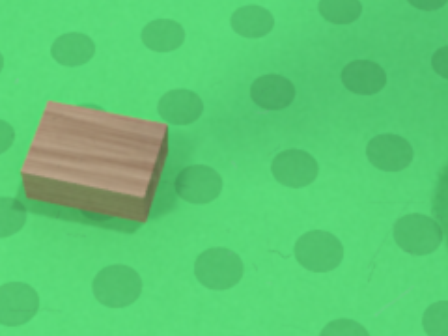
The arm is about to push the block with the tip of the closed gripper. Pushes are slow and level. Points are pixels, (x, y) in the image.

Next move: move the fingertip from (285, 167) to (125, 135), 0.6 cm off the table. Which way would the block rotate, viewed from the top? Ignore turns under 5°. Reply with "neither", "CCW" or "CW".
CCW
